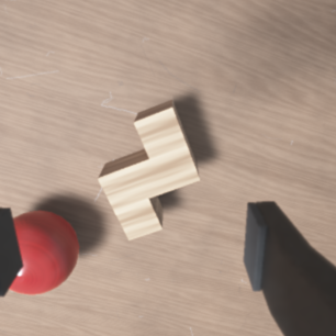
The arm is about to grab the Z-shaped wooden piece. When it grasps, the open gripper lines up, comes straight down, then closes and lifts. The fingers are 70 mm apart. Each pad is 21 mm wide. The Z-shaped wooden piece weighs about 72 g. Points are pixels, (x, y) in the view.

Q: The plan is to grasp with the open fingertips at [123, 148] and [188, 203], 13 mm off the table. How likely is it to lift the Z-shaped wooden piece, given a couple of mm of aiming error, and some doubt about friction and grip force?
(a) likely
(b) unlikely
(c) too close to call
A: a
